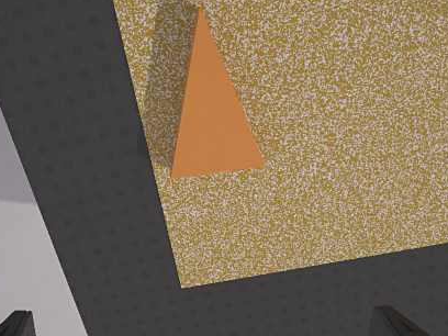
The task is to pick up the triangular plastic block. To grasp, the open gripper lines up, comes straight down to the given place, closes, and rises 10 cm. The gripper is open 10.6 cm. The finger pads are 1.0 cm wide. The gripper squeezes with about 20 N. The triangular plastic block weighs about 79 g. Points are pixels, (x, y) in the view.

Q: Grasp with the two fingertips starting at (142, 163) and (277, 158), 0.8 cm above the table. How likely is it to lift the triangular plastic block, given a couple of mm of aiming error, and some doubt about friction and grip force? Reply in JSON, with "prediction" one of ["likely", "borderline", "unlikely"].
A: {"prediction": "likely"}
